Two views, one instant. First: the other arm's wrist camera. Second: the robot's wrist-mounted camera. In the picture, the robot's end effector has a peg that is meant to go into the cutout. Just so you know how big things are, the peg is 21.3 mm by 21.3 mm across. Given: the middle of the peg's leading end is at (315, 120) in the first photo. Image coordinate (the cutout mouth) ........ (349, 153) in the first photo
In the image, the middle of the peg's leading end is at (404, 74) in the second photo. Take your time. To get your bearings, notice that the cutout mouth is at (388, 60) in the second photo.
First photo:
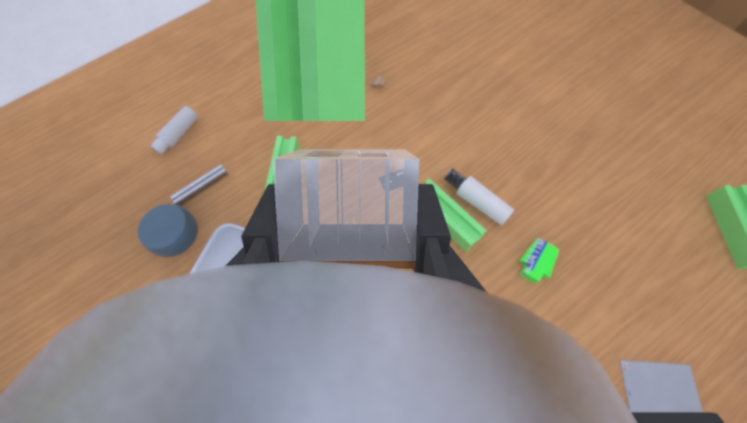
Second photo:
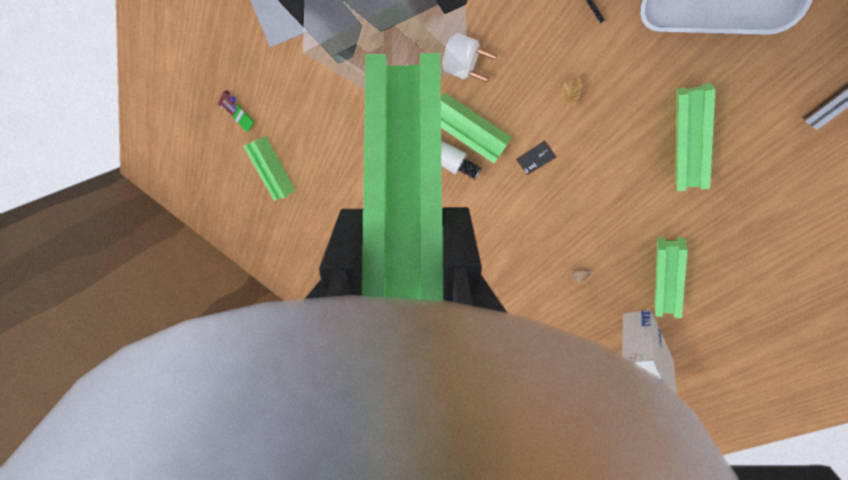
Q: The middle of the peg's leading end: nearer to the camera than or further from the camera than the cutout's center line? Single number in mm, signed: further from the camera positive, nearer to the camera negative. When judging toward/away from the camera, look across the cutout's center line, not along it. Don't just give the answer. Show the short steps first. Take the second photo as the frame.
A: The second photo: leading end at (404, 74), cutout at (388, 60)
The first photo: leading end at (315, 120), cutout at (349, 153)
Let g be the gap along the axis, d the offset away from the second photo's camera, and s the offset to the right in the second photo
s ≈ 5.3 mm
In the second photo it looks 3.6 mm out along the axis: 0.85 g + 0.53 d - 0.01 s = 3.6
In the first photo it looks -10.1 mm across the axis (right is positive): 0.65 d - 0.76 s = -10.1
Solving: g = 10.1 mm, d = -9.3 mm
=> -9.3
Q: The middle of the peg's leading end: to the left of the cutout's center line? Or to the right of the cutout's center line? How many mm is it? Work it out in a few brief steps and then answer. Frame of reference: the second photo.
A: Leading end at (404, 74), cutout at (388, 60)
Gap along the axis ≈ 10.1 mm
Pushed straight in, it lands at (404, 44)
Its miss has a component of 16.4 px to the right
Scale that way ≈ 3.08 px/mm
Offset = 16.4 / 3.08 = 5.3 mm
=> 5.3 mm right
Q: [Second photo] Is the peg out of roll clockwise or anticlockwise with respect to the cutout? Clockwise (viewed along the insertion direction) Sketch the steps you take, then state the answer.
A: Across its leading end, its midline runs from (370, 74) to (438, 73)
Matched to the cutout, that would run from (378, 84) to (433, 62)
So it's rolled about 34° clockwise
=> clockwise
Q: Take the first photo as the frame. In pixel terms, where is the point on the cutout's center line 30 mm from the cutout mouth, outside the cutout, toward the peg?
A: (348, 52)
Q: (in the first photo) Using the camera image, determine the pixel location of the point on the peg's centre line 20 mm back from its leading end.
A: (313, 48)
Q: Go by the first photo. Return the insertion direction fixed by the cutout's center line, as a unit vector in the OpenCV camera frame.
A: [0.00, 0.97, 0.25]
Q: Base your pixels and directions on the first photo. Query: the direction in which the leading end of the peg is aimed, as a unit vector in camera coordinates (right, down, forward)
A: [0.00, 0.97, 0.26]
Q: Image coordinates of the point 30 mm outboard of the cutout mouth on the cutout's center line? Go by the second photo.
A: (388, 146)
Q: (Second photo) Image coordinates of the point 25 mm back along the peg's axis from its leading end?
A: (404, 151)
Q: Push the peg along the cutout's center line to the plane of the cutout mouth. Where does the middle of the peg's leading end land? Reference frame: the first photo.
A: (317, 154)
